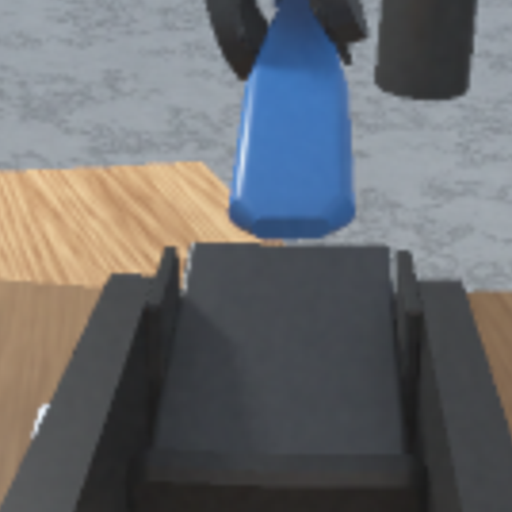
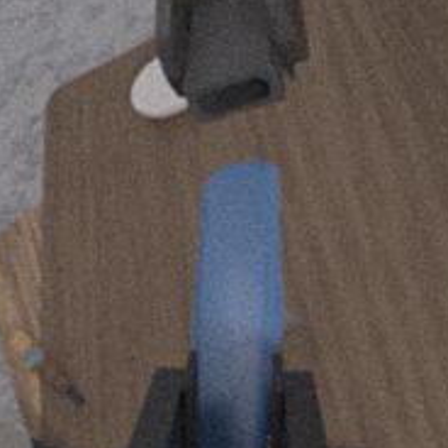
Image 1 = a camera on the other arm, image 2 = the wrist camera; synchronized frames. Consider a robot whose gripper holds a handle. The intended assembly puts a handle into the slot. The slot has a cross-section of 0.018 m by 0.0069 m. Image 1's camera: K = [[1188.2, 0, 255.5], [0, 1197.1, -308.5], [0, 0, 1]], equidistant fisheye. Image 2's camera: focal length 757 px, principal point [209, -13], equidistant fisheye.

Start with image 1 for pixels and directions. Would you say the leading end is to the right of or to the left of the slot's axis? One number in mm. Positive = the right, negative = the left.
-0.1
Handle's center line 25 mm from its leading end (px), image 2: [238, 257]
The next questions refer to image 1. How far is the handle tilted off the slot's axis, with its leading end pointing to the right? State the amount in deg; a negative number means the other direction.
0
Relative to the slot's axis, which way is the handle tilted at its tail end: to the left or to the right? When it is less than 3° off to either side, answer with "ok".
ok
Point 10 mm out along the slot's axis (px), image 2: [232, 124]
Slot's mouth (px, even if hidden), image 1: [288, 282]
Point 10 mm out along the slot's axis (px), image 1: [290, 236]
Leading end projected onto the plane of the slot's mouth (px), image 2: [242, 110]
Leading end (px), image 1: [290, 228]
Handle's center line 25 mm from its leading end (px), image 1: [294, 140]
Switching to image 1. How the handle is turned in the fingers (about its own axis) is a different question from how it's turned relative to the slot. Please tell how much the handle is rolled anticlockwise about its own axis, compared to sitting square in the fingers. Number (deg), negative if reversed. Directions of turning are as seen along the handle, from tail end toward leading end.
+20
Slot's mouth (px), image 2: [233, 96]
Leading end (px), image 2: [241, 168]
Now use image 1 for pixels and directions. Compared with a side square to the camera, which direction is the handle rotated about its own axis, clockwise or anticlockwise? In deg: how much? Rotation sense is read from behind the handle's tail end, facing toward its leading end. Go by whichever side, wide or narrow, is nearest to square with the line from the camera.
4° clockwise
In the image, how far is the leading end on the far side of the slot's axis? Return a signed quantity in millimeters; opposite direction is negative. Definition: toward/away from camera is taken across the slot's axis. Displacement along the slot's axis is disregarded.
+4.8
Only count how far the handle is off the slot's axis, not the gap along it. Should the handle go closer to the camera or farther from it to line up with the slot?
Closer
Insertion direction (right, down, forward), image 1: [-0.05, 0.11, -0.99]
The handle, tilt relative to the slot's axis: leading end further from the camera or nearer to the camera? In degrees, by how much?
0°
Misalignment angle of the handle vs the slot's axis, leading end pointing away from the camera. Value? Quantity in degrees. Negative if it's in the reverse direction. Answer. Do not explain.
0
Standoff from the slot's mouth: 19.7 mm
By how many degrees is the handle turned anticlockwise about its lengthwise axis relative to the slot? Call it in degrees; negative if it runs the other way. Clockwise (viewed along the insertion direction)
-2
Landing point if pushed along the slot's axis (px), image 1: [286, 316]
